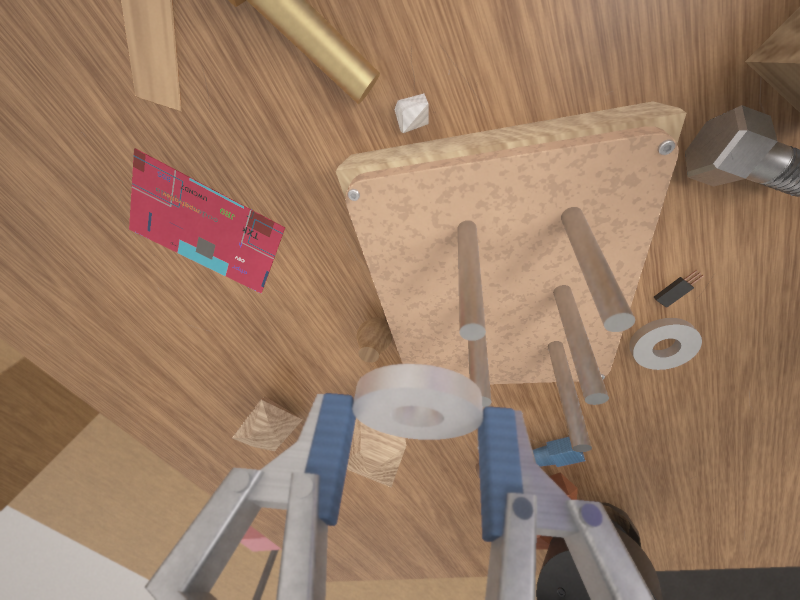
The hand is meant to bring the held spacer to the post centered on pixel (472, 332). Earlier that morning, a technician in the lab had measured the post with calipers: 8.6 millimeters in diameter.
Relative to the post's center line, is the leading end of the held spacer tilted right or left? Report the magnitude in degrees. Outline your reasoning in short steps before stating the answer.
Leading end at [418, 394]
10 mm back along its center line: [416, 428]
If it were straight, that would be at [415, 427]
The difference has a component of 0.1 px left
At about 3.68 px/mm, that's 0.1 / 3.68 = 0.0 mm
Its rear end leans asin(0.0 / 10) = 0° that way
=> 0°
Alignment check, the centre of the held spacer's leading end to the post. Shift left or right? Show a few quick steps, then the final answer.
Leading end at [418, 394], post at [472, 332]
Gap along the axis ≈ 23.6 mm
Pushed straight on, it lands at [423, 332]
Its miss has a component of 49.4 px left
Scale that way ≈ 3.02 px/mm
Offset = 49.4 / 3.02 = 16.4 mm
=> Right
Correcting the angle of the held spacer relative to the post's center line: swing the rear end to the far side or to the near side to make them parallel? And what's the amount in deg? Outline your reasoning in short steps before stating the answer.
If it were straight, the held spacer would be seen about 59° from end-on
It's seen about 65° from end-on
Its rear end leans 65 - 59 = 6° to the far side, so its leading end points to the near side
=> Near side, 6°
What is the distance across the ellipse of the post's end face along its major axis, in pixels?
26 px
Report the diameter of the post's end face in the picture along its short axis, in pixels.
17 px
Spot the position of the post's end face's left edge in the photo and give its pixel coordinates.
[459, 332]
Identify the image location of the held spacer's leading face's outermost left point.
[357, 391]
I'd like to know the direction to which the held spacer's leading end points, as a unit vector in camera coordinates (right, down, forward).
[0.08, -0.77, 0.63]
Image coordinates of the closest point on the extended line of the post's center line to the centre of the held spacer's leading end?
[475, 395]
